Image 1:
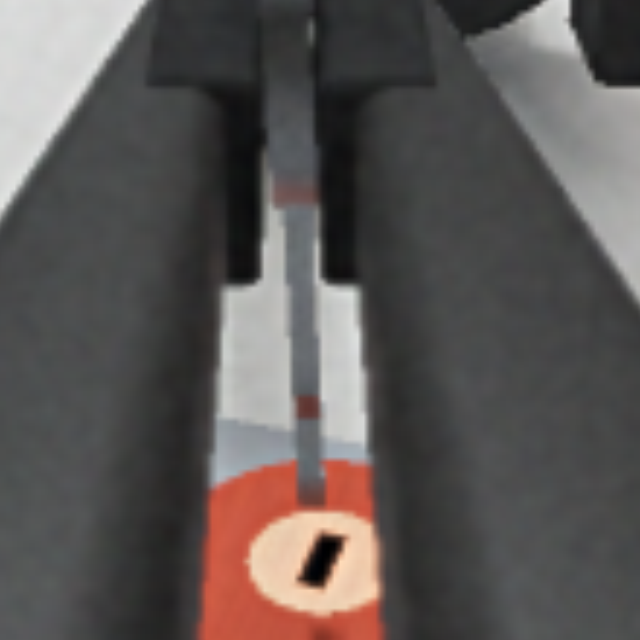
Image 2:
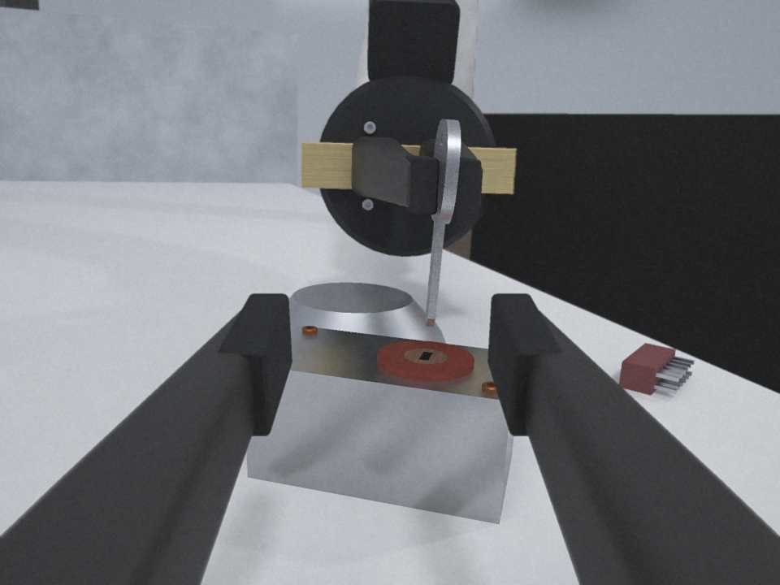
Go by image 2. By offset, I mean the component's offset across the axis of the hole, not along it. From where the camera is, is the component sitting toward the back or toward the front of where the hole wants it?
back
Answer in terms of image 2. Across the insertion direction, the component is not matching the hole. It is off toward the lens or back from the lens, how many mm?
Back from the lens, 3 mm.
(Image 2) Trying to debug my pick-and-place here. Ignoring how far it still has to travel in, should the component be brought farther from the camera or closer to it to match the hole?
Closer
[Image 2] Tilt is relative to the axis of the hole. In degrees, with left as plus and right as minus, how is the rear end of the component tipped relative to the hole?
-2°
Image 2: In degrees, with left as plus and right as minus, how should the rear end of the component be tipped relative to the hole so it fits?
+2°
